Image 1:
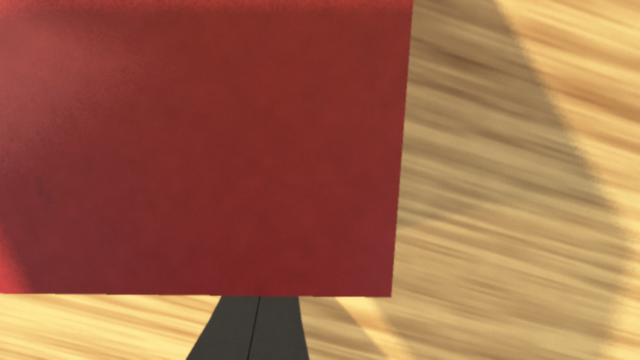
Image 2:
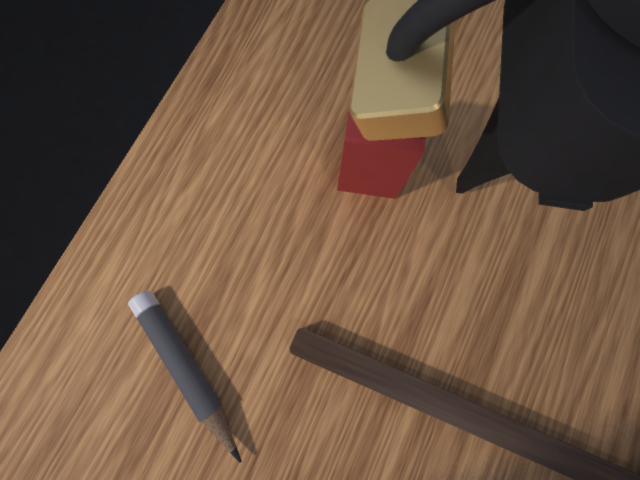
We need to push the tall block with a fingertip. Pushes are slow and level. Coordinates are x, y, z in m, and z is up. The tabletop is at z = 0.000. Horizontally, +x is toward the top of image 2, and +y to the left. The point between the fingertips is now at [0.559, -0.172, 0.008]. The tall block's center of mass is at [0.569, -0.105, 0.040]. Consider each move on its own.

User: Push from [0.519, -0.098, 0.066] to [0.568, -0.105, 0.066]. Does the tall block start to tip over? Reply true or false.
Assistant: true

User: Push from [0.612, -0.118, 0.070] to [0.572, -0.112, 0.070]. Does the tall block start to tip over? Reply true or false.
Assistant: true
